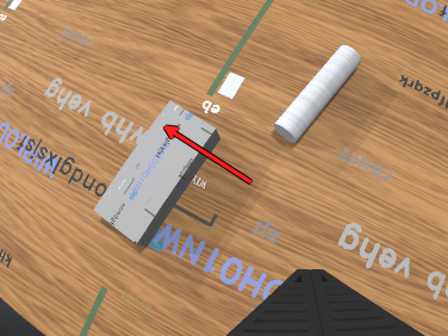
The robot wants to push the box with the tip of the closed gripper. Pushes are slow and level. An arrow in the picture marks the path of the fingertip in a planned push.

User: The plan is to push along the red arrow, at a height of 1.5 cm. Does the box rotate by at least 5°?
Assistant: Yes

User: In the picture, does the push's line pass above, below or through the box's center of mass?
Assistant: Above it

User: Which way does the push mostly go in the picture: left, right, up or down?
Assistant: left

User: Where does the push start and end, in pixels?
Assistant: From (249, 181) to (166, 127)
